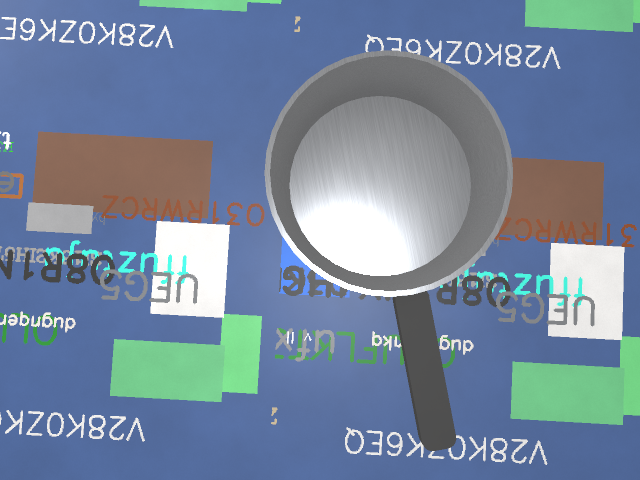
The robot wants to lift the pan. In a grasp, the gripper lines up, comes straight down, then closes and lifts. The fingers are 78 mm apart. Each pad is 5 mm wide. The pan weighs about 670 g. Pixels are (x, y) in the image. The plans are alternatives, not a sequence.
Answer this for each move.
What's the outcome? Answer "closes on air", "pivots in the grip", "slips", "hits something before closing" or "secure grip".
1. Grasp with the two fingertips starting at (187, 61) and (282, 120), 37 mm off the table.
hits something before closing
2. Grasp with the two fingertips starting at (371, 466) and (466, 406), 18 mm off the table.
slips
